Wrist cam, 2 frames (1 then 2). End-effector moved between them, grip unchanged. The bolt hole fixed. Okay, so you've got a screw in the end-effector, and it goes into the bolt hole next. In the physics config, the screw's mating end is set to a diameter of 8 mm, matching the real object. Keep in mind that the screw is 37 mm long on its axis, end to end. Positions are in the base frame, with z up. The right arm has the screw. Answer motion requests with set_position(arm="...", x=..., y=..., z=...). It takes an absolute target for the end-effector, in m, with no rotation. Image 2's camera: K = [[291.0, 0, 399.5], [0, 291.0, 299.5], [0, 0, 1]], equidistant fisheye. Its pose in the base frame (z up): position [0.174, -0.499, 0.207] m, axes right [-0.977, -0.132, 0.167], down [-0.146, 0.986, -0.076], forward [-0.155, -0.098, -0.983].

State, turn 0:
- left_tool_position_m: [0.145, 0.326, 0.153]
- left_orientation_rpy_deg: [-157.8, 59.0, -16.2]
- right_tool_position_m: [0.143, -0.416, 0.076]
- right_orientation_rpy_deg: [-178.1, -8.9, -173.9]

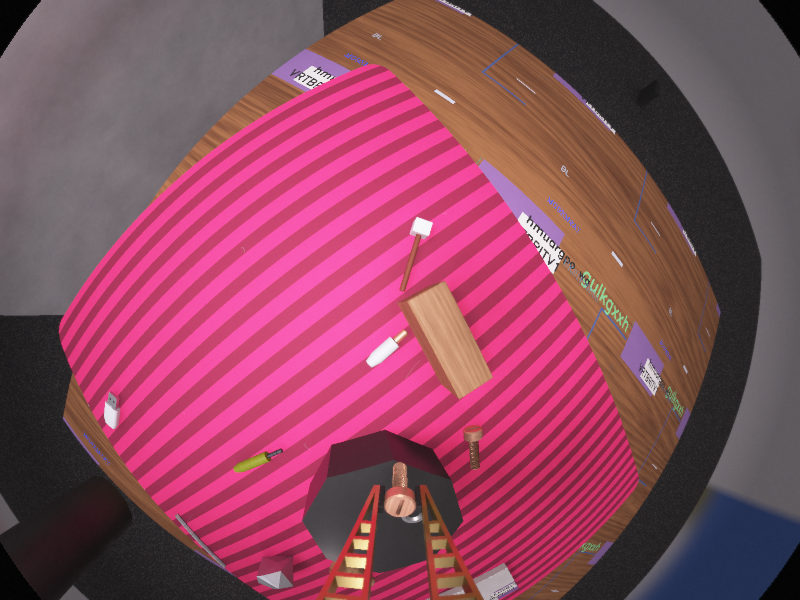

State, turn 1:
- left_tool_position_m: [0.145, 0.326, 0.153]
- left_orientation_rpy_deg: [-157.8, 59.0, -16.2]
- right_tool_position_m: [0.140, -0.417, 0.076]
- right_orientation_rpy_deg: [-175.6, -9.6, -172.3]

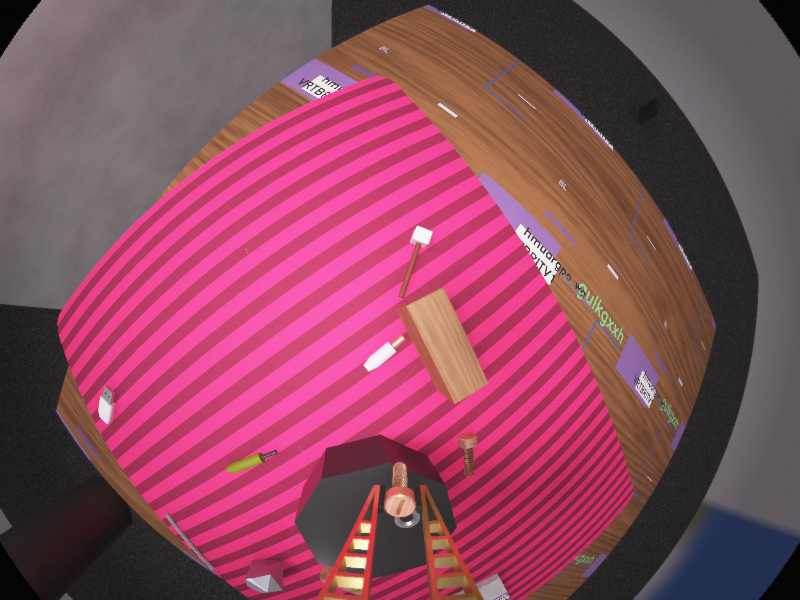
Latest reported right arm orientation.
[-175.6, -9.6, -172.3]
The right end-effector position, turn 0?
[0.143, -0.416, 0.076]
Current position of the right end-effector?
[0.140, -0.417, 0.076]
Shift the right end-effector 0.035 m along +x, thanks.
set_position(arm="right", x=0.175, y=-0.417, z=0.076)
